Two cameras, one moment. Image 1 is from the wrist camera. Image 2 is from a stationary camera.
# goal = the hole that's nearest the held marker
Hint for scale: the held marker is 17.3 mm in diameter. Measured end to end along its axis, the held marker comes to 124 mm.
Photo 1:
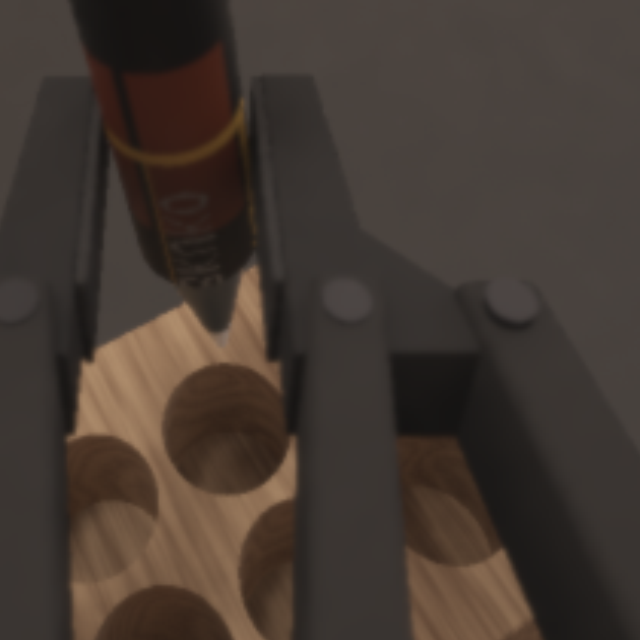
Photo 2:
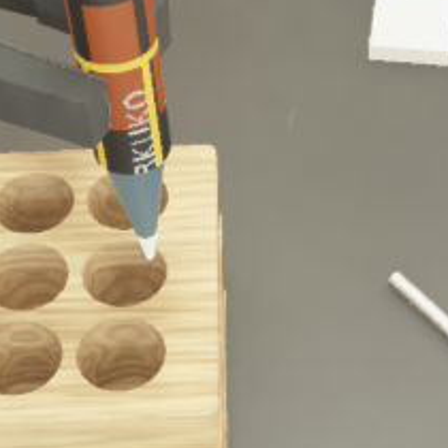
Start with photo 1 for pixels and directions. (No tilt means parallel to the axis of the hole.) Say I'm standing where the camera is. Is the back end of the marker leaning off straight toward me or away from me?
Toward
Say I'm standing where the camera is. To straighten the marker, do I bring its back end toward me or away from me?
Away
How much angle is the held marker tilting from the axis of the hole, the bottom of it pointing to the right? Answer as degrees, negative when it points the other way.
4
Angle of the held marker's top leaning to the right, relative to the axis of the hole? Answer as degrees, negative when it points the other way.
-4
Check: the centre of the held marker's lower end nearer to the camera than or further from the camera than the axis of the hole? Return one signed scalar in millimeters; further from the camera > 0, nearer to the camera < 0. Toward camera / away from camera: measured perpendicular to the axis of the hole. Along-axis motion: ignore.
8.4
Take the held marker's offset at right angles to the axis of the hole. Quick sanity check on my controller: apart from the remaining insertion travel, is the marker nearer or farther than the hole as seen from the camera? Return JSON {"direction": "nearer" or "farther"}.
{"direction": "farther"}
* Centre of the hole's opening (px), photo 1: [226, 425]
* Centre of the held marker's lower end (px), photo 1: [221, 342]
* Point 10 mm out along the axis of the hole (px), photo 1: [223, 395]
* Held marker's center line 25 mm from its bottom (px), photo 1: [205, 263]
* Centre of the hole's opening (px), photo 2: [124, 272]
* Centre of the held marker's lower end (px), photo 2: [150, 256]
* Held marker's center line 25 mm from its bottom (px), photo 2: [137, 179]
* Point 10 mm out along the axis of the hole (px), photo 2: [120, 246]
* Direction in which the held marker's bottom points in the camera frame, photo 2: [0.07, 0.70, 0.71]
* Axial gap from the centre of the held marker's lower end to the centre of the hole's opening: 10.7 mm
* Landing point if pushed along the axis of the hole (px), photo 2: [154, 283]
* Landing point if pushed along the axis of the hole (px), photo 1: [223, 375]
